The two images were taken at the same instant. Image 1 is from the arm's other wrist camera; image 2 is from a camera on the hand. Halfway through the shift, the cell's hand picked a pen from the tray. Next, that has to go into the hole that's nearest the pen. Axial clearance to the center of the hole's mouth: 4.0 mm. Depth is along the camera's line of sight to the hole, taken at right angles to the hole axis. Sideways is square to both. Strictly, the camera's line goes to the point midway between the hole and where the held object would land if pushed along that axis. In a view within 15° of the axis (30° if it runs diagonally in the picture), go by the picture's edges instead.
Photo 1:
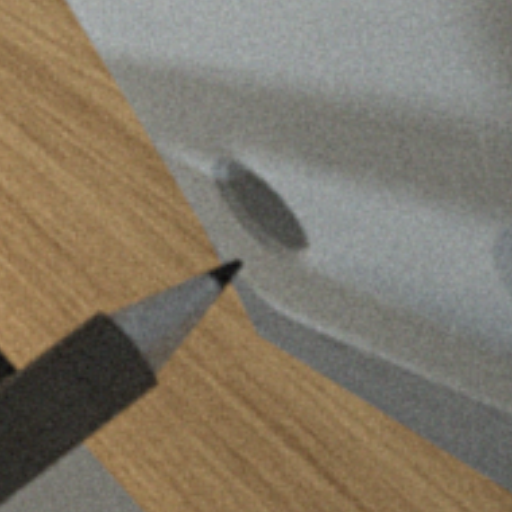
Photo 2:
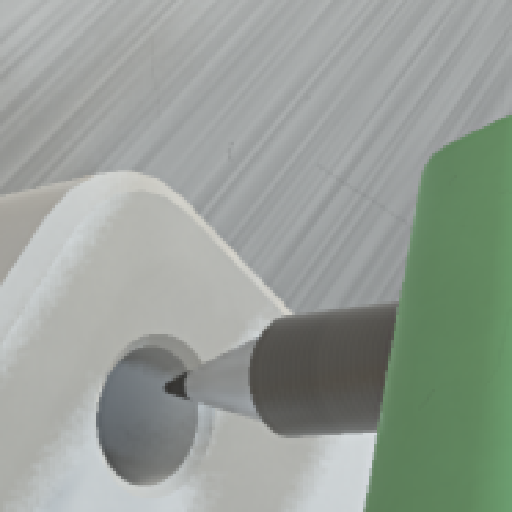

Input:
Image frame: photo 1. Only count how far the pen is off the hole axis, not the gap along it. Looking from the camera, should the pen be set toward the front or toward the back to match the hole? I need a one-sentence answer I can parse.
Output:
It should be set toward the front.

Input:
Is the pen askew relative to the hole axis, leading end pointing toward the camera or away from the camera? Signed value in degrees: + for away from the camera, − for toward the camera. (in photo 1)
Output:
0

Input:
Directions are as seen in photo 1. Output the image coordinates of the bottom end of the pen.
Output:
(240, 261)

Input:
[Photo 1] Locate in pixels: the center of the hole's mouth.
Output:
(259, 211)

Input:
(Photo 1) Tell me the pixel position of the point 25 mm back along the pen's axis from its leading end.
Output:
(18, 430)

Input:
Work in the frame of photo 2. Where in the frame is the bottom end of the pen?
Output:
(168, 387)

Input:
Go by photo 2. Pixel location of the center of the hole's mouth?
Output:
(156, 414)

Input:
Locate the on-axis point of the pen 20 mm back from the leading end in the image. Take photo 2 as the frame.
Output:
(364, 368)

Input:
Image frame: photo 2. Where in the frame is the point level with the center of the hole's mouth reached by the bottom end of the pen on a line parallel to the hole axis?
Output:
(133, 391)

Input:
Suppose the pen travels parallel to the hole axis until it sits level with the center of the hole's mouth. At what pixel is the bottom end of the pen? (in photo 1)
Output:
(273, 236)

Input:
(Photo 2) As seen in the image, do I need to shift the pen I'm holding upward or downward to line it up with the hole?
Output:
downward

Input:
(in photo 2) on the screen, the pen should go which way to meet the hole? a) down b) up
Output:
a
